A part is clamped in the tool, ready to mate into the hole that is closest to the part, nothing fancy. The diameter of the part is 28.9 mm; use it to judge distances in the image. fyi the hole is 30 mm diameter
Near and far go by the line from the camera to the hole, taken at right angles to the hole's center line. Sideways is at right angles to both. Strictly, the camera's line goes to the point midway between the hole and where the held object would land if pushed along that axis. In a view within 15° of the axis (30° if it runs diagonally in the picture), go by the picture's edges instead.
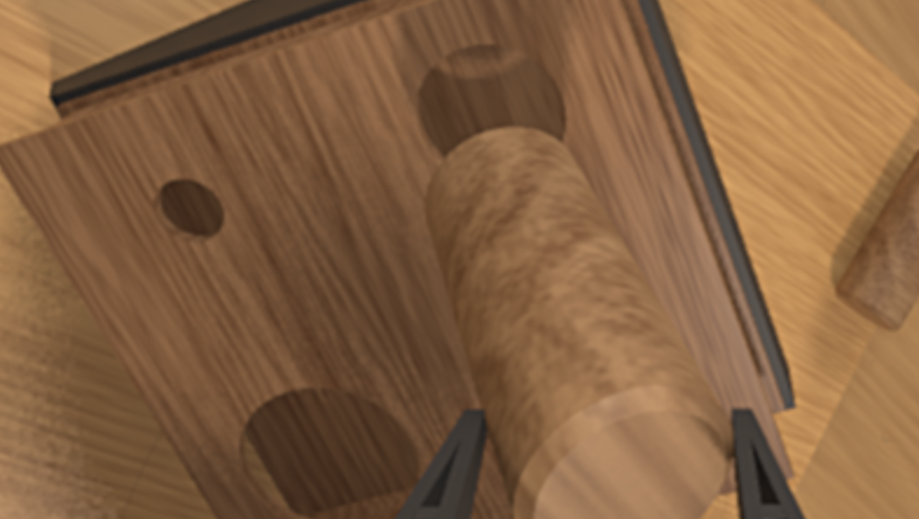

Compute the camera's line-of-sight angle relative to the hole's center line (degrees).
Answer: 26
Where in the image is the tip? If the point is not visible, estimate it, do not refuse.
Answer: (501, 192)
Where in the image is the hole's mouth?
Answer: (491, 116)
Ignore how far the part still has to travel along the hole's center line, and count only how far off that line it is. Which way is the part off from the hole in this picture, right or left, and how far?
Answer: Right, 7.6 mm
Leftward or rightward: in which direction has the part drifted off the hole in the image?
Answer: Rightward
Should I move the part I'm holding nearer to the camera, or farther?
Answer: I should move it nearer.
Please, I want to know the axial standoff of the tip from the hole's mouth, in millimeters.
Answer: 16.5
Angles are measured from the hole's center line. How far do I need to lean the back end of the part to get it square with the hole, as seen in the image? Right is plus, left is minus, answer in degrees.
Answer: -23°
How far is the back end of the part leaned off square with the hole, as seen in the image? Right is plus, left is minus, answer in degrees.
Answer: 23°
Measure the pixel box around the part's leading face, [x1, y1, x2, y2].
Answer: [434, 132, 566, 249]
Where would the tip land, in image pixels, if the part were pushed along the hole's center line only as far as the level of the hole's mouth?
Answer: (516, 153)
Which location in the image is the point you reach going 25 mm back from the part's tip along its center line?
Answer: (536, 271)
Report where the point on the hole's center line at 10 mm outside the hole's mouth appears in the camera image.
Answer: (480, 136)
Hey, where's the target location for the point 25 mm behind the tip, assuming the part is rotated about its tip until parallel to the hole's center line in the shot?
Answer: (473, 265)
